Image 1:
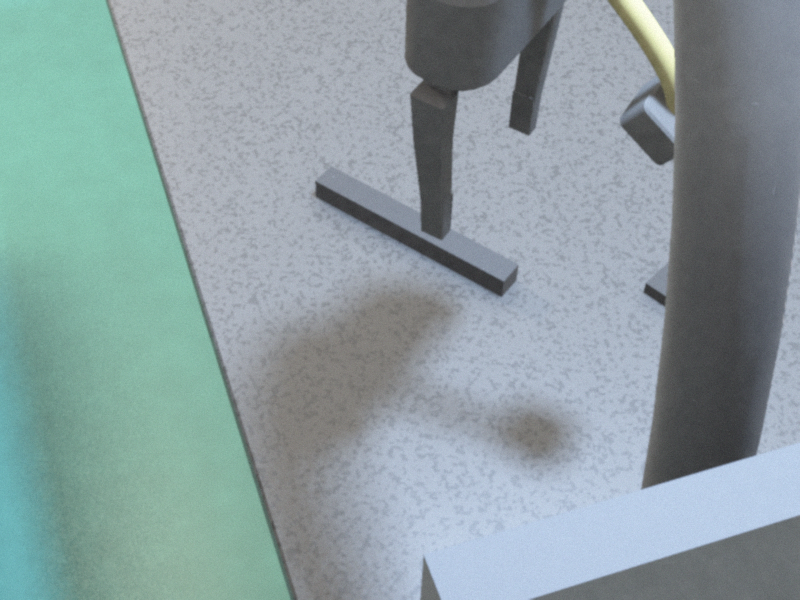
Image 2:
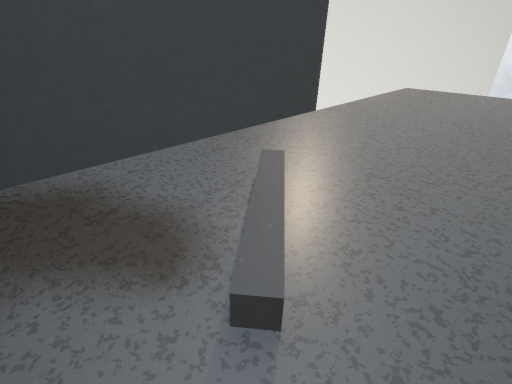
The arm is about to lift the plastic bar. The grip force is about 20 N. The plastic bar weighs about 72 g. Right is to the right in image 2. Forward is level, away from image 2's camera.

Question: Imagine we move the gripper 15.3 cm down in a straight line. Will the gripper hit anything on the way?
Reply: No
